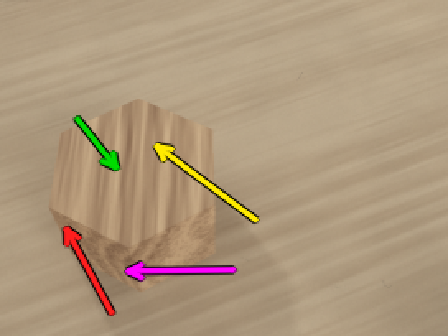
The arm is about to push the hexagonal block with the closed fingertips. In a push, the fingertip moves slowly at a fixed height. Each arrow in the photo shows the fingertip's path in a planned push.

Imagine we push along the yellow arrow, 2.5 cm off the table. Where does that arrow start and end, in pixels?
From (255, 219) to (157, 146)

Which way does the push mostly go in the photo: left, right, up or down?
left

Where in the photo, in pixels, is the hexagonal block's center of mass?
(139, 195)

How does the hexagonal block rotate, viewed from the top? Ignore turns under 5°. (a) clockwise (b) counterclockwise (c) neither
b
